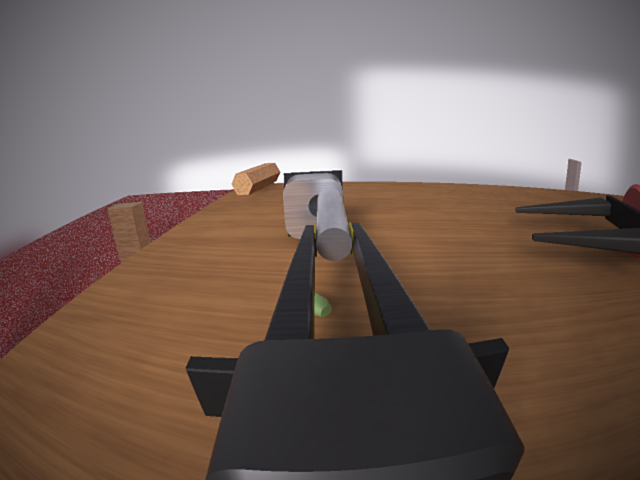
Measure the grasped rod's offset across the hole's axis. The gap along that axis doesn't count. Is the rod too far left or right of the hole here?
right

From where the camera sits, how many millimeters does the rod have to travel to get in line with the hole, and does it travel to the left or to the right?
7.8 mm, to the left

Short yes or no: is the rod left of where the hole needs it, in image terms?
No

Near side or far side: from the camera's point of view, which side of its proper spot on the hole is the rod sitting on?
Near side
